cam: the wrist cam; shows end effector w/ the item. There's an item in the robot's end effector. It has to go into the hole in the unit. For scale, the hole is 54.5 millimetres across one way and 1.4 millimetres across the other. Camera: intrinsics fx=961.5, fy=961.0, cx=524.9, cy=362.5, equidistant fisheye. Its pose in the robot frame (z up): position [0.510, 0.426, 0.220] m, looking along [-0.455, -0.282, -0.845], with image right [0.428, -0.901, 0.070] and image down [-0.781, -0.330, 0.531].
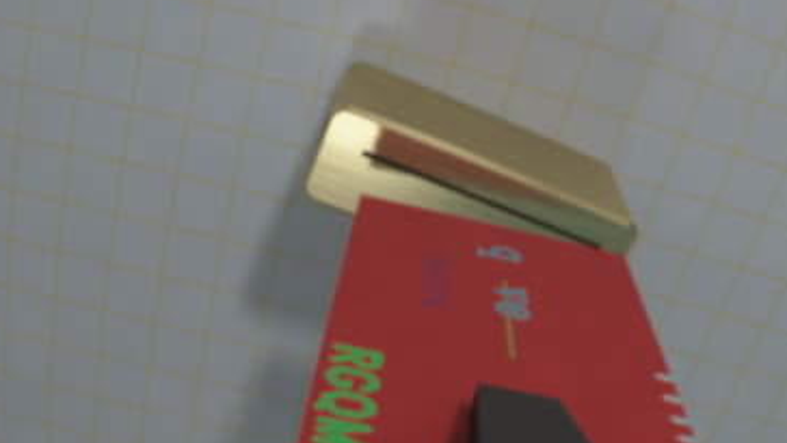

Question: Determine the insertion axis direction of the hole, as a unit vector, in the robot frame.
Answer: [0.00, 0.00, -1.00]

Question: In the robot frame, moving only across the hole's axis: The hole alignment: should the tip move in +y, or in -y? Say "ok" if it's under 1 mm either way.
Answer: +y

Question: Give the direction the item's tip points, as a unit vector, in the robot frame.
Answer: [-0.04, -0.02, -1.00]

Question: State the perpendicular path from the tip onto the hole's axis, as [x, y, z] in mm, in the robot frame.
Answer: [0.3, 1.9, 0.0]

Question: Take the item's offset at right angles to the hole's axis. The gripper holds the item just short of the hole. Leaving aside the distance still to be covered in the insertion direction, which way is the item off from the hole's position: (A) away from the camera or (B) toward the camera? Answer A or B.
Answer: A

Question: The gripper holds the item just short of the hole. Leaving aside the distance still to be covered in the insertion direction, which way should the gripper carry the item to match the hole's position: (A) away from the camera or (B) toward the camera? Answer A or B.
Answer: B

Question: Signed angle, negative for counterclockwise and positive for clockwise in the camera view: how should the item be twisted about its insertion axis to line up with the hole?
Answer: 10°

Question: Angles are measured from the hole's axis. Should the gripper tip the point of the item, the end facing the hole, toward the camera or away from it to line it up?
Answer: Toward the camera

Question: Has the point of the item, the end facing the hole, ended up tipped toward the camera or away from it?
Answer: Away from it

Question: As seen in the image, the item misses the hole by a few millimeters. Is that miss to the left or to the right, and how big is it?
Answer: To the right, 1.5 mm
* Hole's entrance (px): (484, 200)
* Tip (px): (494, 226)
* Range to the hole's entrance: 19.9 cm
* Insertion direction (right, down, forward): [-0.07, -0.53, 0.84]
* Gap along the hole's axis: 10.5 mm
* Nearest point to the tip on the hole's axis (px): (486, 221)
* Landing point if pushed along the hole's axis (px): (492, 205)
